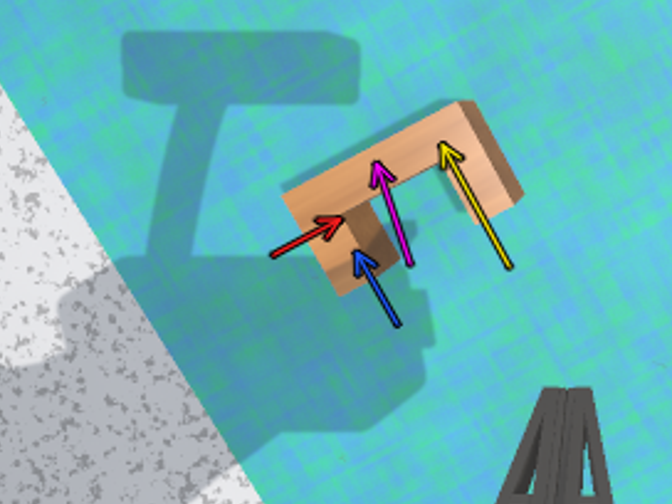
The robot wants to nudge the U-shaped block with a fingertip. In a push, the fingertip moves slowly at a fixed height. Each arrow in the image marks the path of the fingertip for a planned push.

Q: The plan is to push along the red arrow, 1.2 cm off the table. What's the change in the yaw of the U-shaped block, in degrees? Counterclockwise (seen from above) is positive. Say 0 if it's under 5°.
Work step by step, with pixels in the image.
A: The push goes from [273, 255] to [339, 219].
In the image, it goes mostly right.
The center of mass is at [403, 184].
The push's line passes through the center of mass.
Pushing right, through the center of mass, slides it with almost no turn.
Answer: 0
